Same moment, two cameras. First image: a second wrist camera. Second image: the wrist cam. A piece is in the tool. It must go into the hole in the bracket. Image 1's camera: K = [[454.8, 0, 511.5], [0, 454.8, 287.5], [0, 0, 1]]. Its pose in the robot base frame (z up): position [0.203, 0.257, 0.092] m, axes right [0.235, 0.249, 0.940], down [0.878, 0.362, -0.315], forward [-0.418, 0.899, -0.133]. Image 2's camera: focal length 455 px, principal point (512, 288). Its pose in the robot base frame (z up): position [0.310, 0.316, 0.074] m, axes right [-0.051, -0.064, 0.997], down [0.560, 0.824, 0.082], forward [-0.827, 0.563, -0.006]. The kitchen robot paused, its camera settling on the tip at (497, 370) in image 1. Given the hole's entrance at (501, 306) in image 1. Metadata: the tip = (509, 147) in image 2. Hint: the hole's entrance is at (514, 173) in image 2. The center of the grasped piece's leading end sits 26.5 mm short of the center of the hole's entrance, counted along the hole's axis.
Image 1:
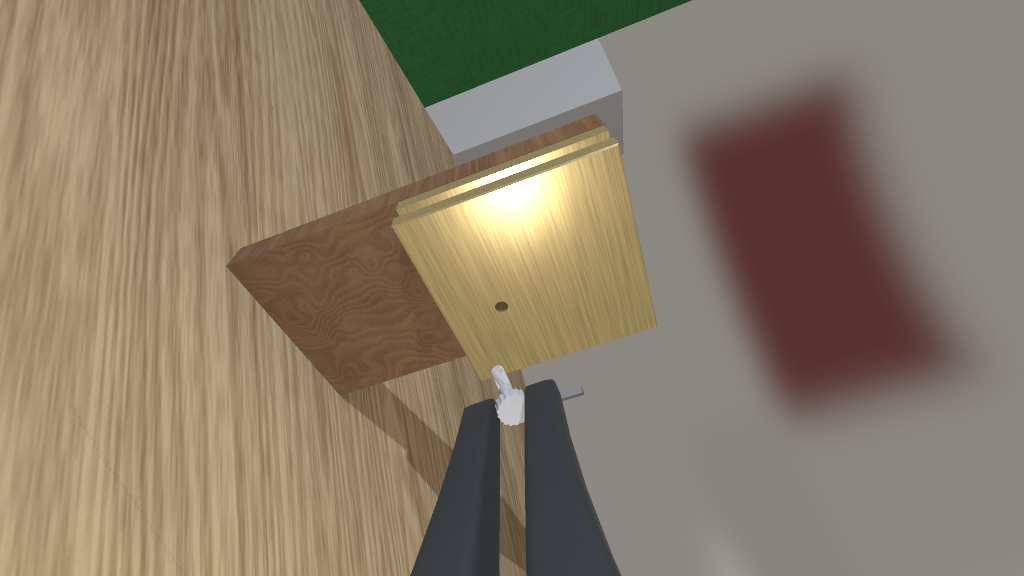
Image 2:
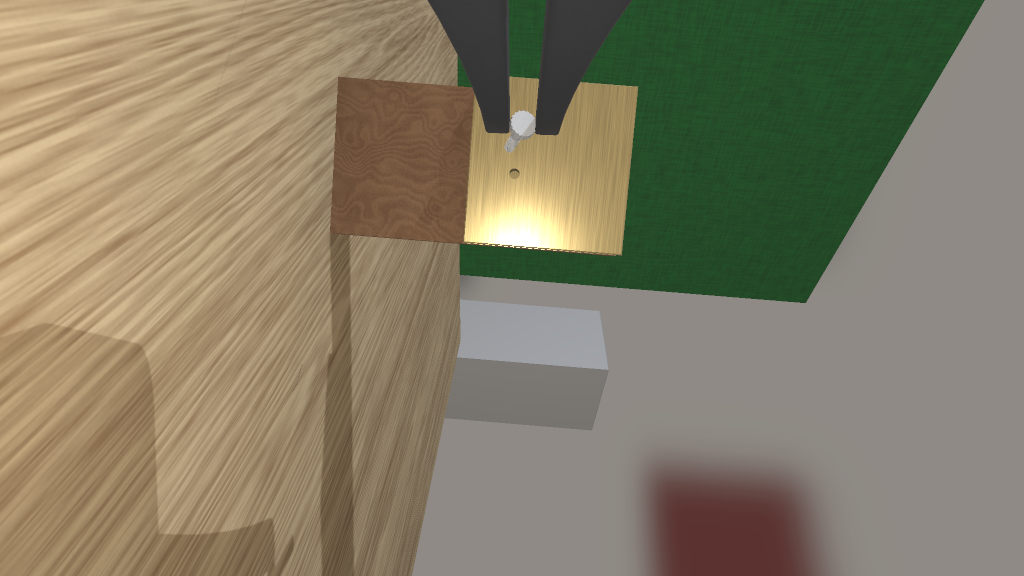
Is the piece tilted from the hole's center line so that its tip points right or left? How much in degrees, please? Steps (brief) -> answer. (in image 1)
Tip at (497, 370)
10 mm back along its center line: (507, 394)
If it were straight, that would be at (500, 404)
The difference has a component of 8.6 px right
At about 4.74 px/mm, that's 8.6 / 4.74 = 1.8 mm
Its rear end leans asin(1.8 / 10) = 10° that way, so its tip points left
=> left, 10°

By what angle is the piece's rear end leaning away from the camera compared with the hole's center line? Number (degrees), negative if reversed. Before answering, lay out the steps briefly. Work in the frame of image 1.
If it were straight, the piece would be seen about 46° from end-on
It's seen about 32° from end-on
Its rear end leans 46 - 32 = 14° towards the camera, so its tip points away from the camera
=> -14

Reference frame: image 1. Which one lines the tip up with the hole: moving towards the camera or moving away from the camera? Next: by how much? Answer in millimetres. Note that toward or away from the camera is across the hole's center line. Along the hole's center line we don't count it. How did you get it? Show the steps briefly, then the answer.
Tip at (497, 370), hole at (501, 306)
Gap along the axis ≈ 26.5 mm
Pushed straight in, it lands at (492, 301)
Its miss has a component of 5.9 px towards the camera
Scale that way ≈ 2.85 px/mm
Offset = 5.9 / 2.85 = 2.1 mm
=> away, 2.1 mm

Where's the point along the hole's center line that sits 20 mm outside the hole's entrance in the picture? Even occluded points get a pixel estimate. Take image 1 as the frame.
(506, 356)

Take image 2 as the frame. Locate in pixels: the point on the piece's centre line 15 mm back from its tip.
(523, 125)

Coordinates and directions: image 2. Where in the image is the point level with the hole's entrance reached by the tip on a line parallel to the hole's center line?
(510, 165)

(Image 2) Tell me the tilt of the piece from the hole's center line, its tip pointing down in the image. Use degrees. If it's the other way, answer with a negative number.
10
